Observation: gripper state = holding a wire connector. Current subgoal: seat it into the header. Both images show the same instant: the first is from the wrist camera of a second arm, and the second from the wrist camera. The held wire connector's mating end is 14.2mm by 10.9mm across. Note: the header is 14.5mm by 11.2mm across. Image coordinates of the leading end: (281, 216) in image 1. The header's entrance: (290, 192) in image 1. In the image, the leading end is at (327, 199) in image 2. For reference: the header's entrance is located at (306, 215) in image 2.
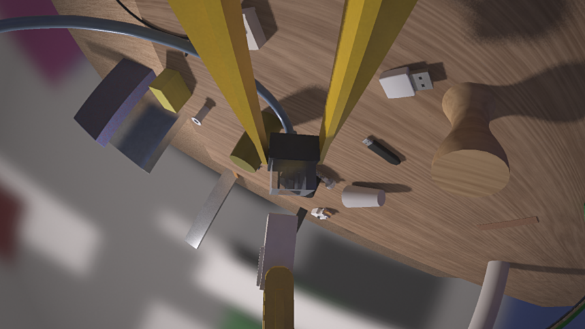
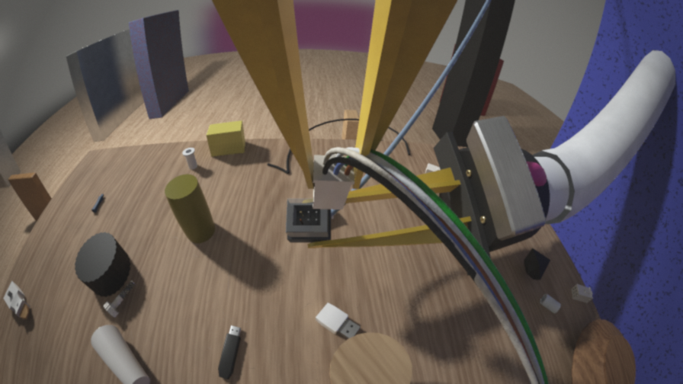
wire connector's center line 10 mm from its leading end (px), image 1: (279, 241)
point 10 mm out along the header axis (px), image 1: (290, 214)
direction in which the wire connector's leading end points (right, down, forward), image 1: [0.10, -0.92, 0.37]
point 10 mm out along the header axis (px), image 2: (304, 209)
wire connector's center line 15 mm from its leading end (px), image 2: (330, 184)
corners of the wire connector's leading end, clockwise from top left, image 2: (313, 188), (342, 189), (342, 209), (312, 208)
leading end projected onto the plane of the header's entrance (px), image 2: (328, 206)
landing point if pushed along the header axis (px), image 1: (282, 188)

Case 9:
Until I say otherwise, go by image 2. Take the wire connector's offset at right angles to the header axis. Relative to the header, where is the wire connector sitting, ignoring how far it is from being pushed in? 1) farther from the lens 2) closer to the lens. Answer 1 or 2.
1

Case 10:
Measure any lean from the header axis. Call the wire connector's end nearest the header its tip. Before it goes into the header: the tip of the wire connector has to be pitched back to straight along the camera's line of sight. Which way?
Away from the lens

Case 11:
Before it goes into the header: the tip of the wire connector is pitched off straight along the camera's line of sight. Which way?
Toward the lens

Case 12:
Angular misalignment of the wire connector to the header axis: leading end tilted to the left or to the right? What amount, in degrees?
7.1 degrees left

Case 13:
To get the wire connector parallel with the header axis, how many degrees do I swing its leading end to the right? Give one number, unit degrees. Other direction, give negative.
7.1

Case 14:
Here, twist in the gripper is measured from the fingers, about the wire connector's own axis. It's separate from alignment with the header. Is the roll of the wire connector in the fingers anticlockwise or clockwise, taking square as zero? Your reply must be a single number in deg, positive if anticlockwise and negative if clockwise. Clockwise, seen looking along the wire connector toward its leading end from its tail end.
0.3

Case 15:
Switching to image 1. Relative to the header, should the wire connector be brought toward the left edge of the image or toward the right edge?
It should be brought toward the right edge.

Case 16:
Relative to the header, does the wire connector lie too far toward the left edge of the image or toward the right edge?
It lies too far toward the left edge.
